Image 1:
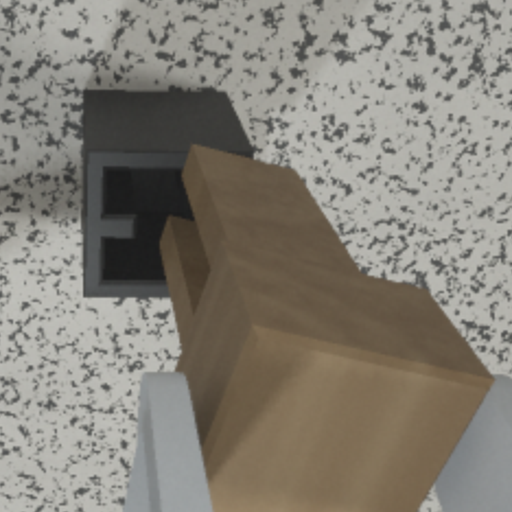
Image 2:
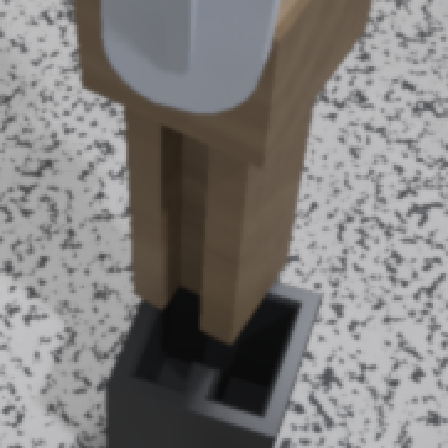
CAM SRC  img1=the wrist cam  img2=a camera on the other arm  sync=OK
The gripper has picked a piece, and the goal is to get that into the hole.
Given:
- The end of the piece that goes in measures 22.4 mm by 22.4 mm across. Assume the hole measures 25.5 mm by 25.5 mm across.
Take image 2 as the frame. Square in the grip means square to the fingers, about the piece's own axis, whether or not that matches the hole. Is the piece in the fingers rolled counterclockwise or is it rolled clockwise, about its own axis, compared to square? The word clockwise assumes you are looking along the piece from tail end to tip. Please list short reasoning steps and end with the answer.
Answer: Across its tip, its midline runs from [163, 255] to [259, 303]
Square in the fingers, that would run from [157, 264] to [264, 293]
So it's rolled about 13° clockwise
=> clockwise
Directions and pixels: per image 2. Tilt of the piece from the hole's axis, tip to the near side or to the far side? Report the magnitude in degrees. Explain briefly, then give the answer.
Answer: If it were straight, the piece would be seen about 33° from end-on
It's seen about 33° from end-on
Its tail end leans 33 - 33 = 0°
=> 0°
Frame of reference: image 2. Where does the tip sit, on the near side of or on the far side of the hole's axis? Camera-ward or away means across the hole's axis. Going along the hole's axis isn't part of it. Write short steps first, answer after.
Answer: Image 2: tip at [210, 278], hole at [216, 338]
Image 1: tip at [226, 208], hole at [164, 228]
Let g be the gap along the axis, d the offset away from image 2's camera, and s the offset to the right in image 2
s ≈ -3.0 mm
In image 2 it looks 11.7 mm out along the axis: 0.5 g + 0.87 d + 0.01 s = 11.7
In image 1 it looks 13.3 mm across the axis (right is positive): 1.0 d - 0.08 s = 13.3
Solving: g = 0.7 mm, d = 13.1 mm
=> far side
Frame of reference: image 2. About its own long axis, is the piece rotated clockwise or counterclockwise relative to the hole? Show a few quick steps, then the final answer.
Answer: Across its tip, its midline runs from [163, 255] to [259, 303]
Matched to the hole, that would run from [157, 264] to [264, 293]
So it's rolled about 13° clockwise
=> clockwise
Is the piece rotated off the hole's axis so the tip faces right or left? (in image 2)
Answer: right
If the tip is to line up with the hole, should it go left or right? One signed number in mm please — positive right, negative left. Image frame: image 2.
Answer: 3.0
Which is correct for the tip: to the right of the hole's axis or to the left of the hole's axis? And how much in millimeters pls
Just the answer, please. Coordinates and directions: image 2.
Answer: 3.0 mm left
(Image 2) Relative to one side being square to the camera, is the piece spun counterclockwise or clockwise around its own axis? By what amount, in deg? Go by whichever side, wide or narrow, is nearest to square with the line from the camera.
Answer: 28° clockwise
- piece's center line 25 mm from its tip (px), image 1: [245, 257]
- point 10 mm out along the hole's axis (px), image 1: [169, 249]
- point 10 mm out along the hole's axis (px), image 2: [220, 312]
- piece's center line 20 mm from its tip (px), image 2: [214, 220]
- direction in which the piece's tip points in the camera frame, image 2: [0.10, 0.47, 0.88]
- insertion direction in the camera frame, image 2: [0.05, 0.46, 0.89]
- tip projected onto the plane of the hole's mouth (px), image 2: [210, 281]
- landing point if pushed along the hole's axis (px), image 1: [225, 206]
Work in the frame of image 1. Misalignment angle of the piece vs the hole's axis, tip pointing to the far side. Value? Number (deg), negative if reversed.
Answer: 2
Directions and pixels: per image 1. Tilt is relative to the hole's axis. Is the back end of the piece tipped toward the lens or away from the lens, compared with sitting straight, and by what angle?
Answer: Toward the lens, 2°
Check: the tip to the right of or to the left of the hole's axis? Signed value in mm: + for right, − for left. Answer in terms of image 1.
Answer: 13.4
